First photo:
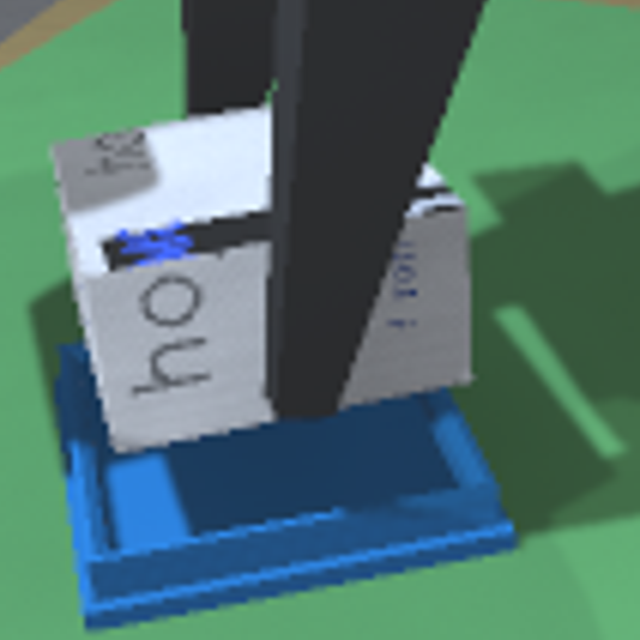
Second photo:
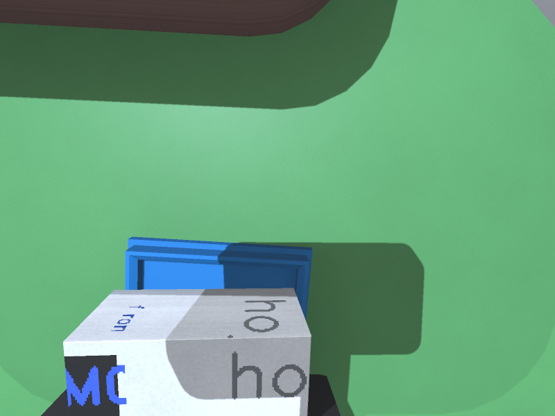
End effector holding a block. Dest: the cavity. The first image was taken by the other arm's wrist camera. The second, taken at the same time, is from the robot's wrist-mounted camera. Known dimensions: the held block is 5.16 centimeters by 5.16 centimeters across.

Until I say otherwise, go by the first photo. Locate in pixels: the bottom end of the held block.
(258, 334)

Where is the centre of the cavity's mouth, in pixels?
(258, 409)

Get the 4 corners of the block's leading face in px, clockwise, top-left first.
(75, 295), (373, 240), (472, 382), (115, 454)

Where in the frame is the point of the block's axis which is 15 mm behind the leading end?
(248, 246)

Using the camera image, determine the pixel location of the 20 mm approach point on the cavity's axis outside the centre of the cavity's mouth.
(247, 300)

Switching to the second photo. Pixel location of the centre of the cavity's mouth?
(214, 340)

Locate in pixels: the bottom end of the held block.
(206, 368)

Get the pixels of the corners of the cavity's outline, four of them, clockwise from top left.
(135, 261), (298, 270), (286, 412), (134, 407)

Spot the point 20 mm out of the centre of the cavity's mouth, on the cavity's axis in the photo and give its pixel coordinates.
(204, 378)

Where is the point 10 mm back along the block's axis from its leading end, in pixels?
(202, 391)

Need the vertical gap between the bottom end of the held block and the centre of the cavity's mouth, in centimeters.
1.39

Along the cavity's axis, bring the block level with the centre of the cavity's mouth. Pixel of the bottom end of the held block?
(213, 343)

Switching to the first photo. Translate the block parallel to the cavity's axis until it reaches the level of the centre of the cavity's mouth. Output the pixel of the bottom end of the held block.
(265, 409)

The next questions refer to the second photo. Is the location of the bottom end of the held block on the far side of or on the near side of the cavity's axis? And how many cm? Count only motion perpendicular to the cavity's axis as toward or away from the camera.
0.12 cm to the far side

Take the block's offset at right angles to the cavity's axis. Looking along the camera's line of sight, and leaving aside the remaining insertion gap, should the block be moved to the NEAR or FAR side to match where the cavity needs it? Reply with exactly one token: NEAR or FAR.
NEAR

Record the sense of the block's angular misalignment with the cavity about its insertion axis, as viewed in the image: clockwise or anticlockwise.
anticlockwise

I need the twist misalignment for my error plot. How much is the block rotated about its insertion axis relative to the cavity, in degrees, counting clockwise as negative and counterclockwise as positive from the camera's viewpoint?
3°

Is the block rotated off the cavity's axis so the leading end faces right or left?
left

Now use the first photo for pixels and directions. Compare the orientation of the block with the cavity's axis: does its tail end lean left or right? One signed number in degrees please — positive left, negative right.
+1
